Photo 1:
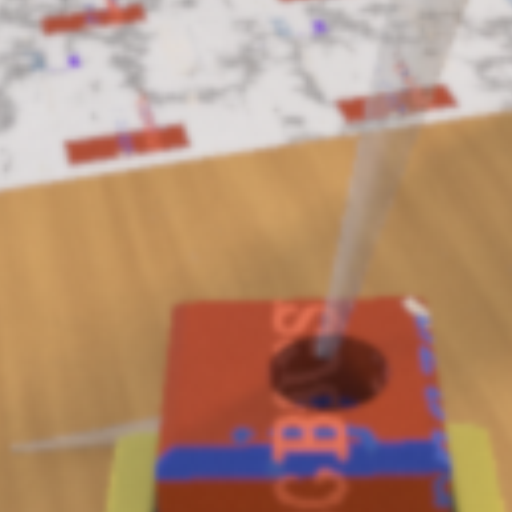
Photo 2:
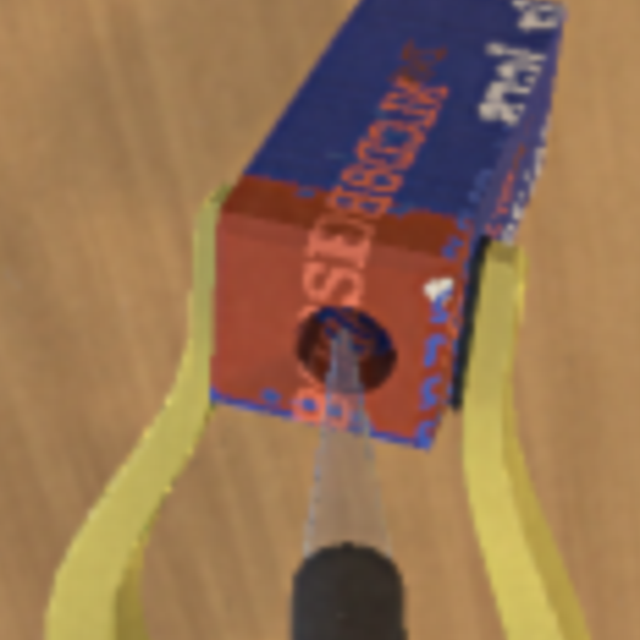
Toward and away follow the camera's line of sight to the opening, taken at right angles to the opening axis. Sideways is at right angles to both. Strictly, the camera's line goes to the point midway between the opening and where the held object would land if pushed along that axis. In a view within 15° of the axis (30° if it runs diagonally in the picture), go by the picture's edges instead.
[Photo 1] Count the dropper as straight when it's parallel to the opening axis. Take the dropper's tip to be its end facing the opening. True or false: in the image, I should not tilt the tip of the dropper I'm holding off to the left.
True
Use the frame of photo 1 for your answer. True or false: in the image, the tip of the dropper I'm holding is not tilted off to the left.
False
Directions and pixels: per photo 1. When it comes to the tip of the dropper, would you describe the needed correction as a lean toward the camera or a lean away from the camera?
Away
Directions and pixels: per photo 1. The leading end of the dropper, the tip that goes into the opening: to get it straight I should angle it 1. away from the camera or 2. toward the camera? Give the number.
1
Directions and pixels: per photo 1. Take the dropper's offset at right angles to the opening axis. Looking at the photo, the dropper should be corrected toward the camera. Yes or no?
Yes
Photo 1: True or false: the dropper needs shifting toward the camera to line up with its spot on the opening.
True
